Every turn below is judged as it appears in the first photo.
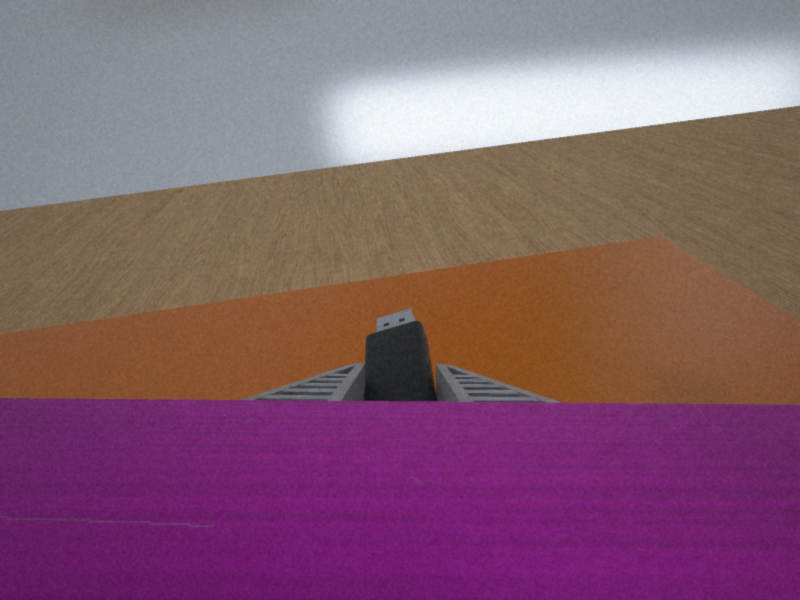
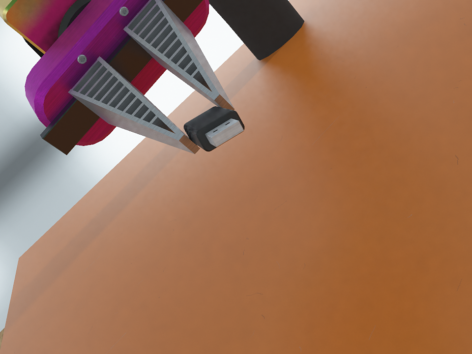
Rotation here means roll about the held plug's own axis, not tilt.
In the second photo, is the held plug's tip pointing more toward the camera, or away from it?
toward
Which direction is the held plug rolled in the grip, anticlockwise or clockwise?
anticlockwise
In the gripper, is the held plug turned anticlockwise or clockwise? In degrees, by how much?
18.3° anticlockwise
